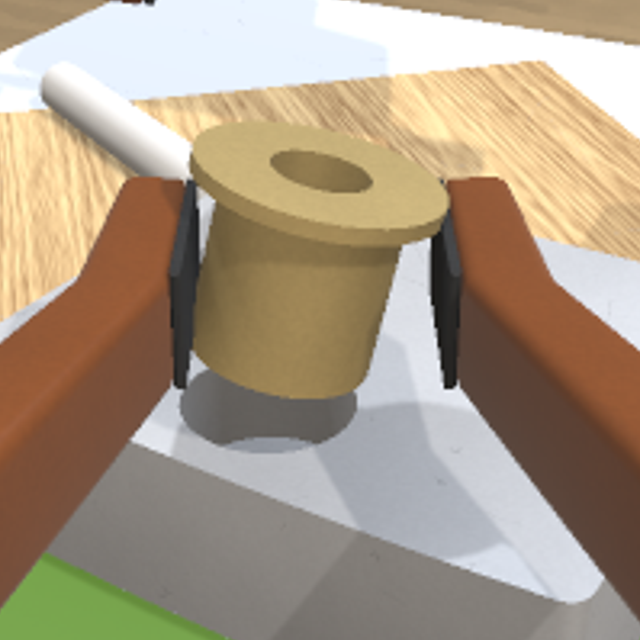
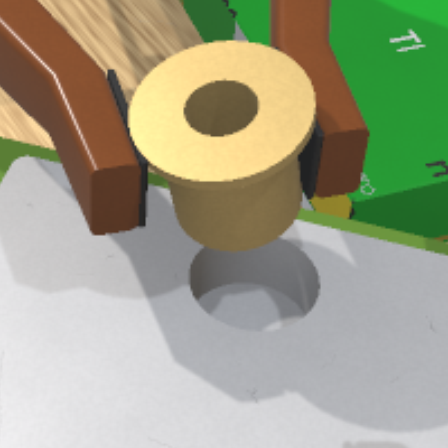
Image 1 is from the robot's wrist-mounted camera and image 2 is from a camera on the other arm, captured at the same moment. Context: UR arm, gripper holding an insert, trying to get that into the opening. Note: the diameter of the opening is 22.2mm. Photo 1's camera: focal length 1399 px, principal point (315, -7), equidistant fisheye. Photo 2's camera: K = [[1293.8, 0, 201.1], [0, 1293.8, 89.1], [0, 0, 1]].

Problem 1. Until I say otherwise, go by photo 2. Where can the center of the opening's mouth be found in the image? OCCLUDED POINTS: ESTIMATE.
(254, 279)
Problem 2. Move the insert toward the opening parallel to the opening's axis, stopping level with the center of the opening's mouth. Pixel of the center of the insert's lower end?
(232, 249)
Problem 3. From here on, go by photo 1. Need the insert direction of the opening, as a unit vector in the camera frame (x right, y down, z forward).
[0.00, 0.95, 0.30]
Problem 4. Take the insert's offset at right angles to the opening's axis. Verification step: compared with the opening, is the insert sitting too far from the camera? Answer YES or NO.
NO
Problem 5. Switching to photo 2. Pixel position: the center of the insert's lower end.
(238, 198)
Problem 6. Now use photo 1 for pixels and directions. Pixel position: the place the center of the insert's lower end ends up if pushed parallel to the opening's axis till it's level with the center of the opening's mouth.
(279, 435)
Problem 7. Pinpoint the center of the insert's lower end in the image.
(278, 349)
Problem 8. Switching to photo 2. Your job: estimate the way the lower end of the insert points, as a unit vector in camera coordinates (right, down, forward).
[0.13, 0.68, 0.73]
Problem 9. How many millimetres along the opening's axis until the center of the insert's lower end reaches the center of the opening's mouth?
12.3 mm
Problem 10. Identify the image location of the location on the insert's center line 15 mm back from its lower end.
(227, 140)
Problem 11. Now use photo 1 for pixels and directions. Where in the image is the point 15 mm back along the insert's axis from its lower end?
(306, 234)
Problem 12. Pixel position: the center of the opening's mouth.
(268, 401)
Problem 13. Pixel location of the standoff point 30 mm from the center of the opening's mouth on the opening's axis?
(264, 185)
